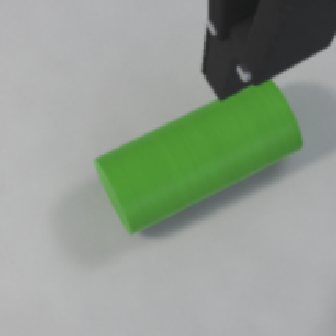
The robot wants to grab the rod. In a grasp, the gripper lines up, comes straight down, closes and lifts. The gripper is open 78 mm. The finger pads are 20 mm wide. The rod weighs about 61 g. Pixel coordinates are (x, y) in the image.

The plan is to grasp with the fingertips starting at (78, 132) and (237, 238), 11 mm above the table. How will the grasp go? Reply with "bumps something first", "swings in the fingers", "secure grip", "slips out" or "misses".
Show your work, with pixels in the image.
Way in: clear.
The fingers overlap it by 23 mm from their tips.
Width at the pads: 46 mm
Once gripped, the pads press on it head-on.
Weight: about 61 g
Center of mass: (198, 154), 21 mm horizontally from the middle of where it's gripped
The pads can hold that.
Answer: secure grip
